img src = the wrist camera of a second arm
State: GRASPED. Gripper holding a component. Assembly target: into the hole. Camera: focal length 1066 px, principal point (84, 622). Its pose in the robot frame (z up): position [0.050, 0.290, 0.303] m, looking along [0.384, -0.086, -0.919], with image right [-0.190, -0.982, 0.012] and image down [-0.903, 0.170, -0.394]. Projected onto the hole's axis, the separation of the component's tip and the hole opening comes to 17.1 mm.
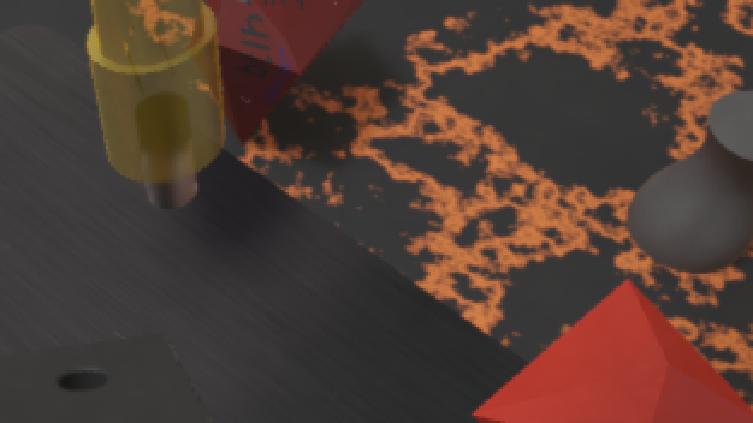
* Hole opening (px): (82, 378)
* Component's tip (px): (172, 193)
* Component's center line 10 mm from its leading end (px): (157, 84)
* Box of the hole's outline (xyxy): [58, 368, 107, 389]
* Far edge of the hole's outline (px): (83, 368)
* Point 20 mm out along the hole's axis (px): (62, 160)
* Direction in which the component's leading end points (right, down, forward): [0.18, 0.49, 0.85]
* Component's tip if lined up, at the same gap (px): (66, 196)
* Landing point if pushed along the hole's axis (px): (178, 379)
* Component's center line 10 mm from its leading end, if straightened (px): (168, 62)
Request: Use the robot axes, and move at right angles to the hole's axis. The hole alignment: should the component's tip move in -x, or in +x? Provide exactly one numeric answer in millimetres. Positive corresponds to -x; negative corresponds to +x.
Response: -3
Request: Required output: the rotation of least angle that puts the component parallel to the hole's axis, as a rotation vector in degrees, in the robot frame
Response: [9, 21, -5]
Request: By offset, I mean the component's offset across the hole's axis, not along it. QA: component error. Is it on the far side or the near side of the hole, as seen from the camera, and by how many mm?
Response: Near side, 2 mm
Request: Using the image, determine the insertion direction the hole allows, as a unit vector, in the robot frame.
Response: [-0.50, 0.00, -0.87]
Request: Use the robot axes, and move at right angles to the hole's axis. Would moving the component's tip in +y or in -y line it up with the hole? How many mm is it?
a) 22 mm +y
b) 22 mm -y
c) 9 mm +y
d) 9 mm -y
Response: c
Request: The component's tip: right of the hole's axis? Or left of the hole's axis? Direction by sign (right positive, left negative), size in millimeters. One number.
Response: 9
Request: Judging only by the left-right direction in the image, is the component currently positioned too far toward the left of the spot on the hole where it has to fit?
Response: No
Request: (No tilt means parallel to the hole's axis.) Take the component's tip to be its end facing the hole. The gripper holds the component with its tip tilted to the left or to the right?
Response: The tip is tilted to the right.
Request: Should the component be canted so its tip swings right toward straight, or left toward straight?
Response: Left
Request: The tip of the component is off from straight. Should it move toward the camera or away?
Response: toward
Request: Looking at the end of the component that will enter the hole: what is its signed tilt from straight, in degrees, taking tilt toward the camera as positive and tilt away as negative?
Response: -22°
